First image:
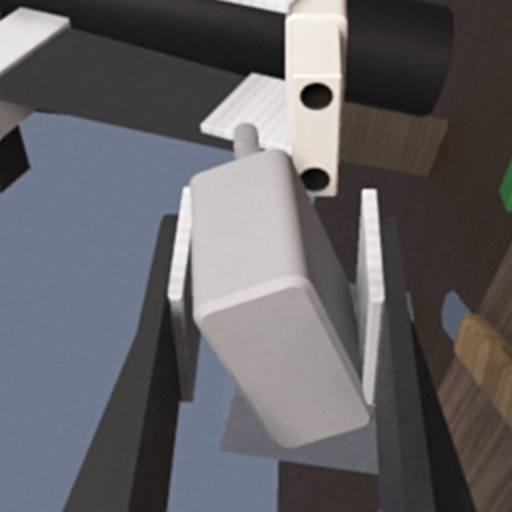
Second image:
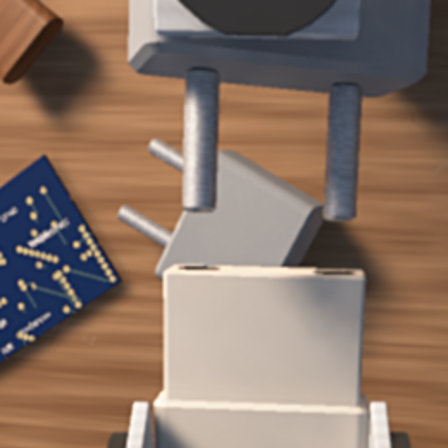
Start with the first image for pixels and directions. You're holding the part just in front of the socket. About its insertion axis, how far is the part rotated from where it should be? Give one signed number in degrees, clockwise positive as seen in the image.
-20°

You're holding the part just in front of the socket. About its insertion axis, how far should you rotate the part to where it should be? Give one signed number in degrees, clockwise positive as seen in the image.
+20°

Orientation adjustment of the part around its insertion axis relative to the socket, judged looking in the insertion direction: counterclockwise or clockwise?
clockwise

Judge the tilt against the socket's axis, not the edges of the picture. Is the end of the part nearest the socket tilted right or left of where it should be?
left

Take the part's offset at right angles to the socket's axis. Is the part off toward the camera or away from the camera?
away from the camera

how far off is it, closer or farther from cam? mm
farther, 1.2 mm

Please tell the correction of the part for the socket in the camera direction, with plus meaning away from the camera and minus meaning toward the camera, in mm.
-1.2 mm

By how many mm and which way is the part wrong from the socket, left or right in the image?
9.1 mm left

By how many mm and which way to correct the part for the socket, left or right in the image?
9.1 mm right

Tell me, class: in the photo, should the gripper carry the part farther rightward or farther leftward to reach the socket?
It should carry it farther rightward.

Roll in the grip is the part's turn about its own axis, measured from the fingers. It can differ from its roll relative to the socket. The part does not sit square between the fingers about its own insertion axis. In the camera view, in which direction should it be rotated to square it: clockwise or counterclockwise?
Clockwise

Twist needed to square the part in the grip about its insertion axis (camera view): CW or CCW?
CW

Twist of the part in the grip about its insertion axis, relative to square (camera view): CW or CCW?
CCW
